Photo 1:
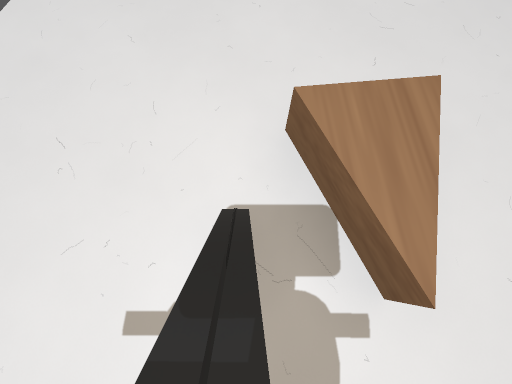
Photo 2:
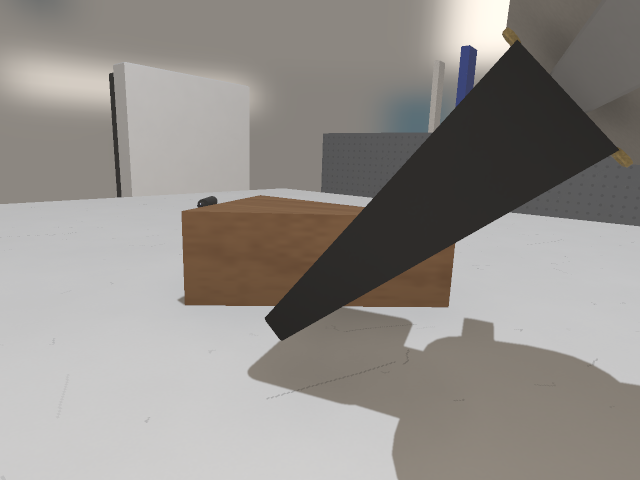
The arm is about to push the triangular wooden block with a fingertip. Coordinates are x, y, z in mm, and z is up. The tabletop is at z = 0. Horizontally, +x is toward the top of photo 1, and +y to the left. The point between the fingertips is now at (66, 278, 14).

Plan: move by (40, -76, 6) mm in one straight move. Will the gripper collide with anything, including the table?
Yes.
